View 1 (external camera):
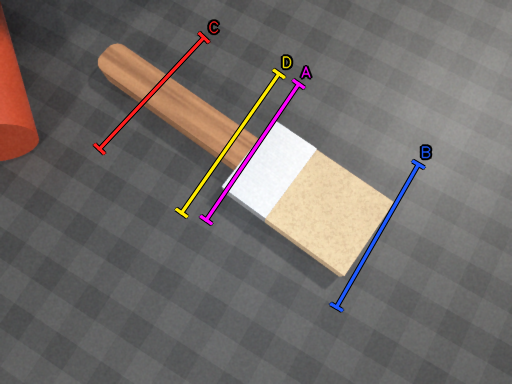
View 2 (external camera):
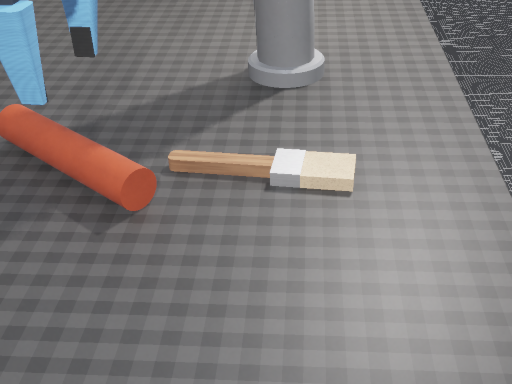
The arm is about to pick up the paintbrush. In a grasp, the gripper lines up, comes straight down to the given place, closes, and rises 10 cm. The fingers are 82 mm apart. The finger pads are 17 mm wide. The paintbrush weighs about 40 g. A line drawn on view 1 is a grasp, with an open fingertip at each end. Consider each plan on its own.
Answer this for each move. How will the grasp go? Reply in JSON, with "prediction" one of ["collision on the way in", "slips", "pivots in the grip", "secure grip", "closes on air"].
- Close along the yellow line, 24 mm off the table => {"prediction": "closes on air"}
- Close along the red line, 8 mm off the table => {"prediction": "secure grip"}
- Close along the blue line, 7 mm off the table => {"prediction": "secure grip"}
